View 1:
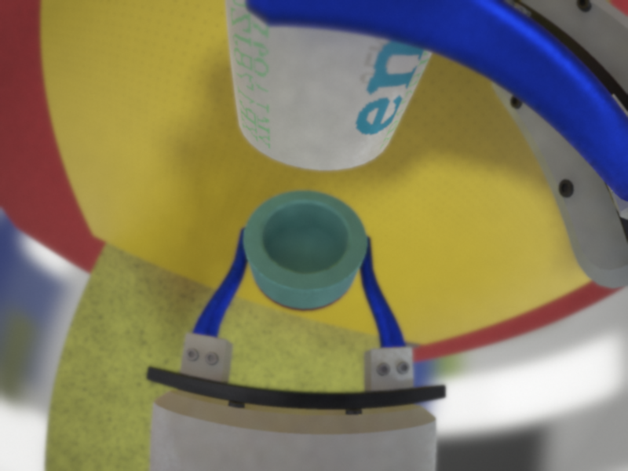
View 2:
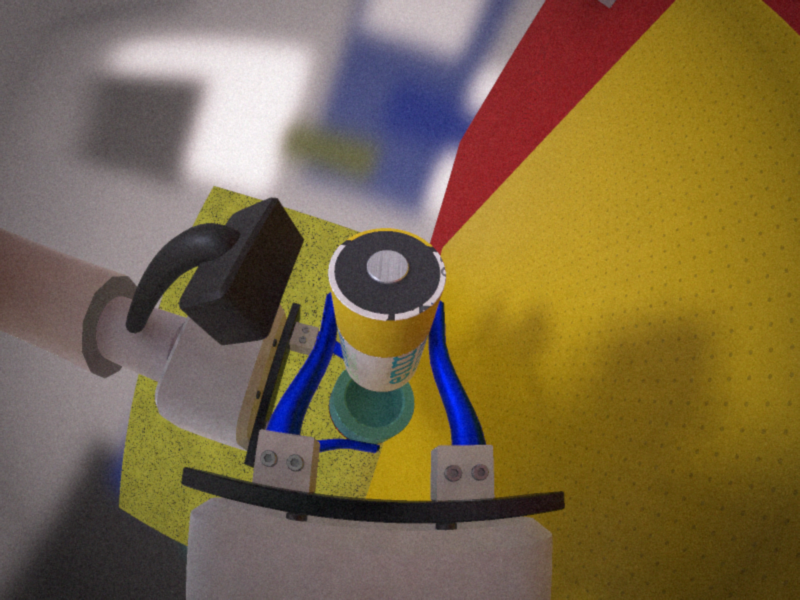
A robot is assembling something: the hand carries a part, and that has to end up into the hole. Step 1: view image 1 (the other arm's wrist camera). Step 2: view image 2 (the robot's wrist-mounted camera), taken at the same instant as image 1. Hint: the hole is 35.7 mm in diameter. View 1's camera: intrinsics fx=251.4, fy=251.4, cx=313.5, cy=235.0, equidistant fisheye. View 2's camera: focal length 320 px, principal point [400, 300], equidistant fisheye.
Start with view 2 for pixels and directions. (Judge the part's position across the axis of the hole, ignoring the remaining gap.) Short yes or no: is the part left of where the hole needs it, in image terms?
Yes
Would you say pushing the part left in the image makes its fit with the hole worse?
Yes
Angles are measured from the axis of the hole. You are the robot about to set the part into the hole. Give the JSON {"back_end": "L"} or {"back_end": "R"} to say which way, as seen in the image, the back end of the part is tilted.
{"back_end": "L"}
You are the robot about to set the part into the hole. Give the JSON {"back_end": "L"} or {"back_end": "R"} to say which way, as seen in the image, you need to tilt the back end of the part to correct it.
{"back_end": "R"}
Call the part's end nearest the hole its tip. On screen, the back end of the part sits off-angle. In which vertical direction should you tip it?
Up
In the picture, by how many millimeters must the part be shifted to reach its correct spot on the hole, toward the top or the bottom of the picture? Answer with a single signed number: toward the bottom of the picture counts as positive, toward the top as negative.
+0.8 mm
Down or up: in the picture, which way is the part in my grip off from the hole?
up
